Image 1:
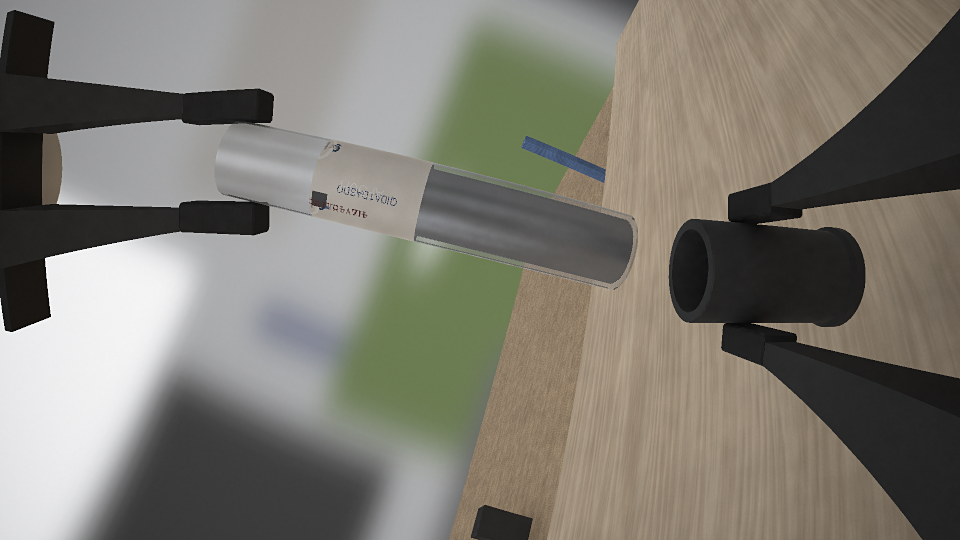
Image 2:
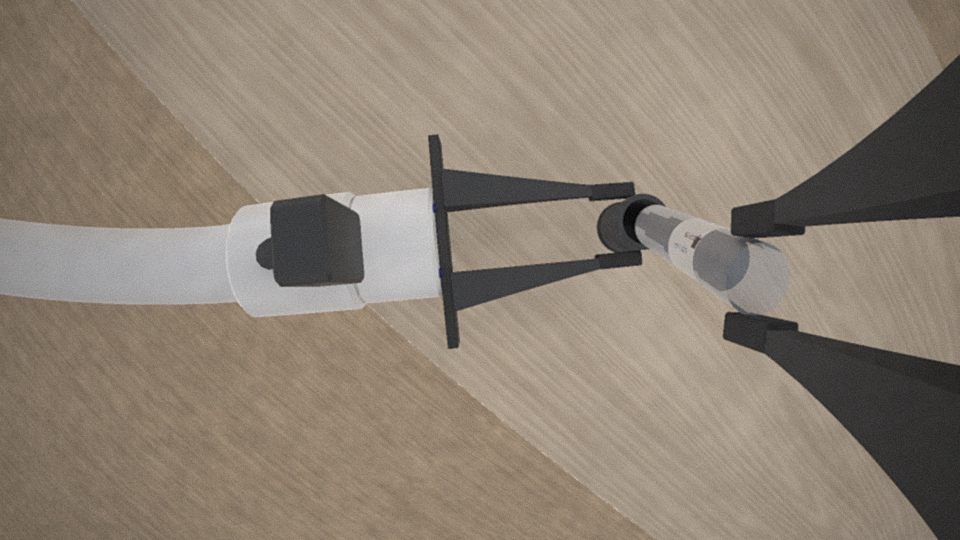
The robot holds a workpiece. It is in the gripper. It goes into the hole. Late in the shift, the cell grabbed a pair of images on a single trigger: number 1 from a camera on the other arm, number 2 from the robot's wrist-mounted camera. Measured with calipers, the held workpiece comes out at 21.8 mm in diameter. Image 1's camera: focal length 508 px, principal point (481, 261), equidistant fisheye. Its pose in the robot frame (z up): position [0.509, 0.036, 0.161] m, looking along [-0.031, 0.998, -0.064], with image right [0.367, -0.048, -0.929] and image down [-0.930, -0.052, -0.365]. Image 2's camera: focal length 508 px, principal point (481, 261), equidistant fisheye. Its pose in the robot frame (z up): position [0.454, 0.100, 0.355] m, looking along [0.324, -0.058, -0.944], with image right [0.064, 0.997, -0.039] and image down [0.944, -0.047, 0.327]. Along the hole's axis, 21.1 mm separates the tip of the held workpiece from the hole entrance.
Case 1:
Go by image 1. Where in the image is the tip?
(623, 253)
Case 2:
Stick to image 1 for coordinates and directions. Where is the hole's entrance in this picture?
(688, 270)
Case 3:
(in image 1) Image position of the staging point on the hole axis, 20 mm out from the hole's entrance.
(626, 267)
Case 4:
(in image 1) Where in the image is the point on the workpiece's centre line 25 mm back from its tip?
(539, 231)
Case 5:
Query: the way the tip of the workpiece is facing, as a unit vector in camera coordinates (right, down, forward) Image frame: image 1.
[0.97, 0.24, 0.07]
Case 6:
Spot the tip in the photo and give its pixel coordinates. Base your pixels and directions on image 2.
(655, 226)
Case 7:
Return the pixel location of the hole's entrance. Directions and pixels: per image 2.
(644, 221)
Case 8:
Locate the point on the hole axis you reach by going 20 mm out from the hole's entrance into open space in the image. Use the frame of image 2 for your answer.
(654, 218)
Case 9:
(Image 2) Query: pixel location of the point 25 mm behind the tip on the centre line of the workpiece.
(670, 233)
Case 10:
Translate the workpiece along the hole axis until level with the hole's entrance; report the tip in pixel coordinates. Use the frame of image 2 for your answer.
(644, 228)
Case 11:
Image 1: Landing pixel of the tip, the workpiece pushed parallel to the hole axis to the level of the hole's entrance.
(689, 256)
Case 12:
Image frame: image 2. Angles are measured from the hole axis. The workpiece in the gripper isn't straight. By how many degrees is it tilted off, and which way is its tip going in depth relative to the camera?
3°, tip away from the camera
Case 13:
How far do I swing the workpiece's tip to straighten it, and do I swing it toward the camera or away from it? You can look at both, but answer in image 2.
3°, toward the camera
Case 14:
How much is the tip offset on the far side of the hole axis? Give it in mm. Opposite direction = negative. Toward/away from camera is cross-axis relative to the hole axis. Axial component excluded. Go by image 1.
-0.1
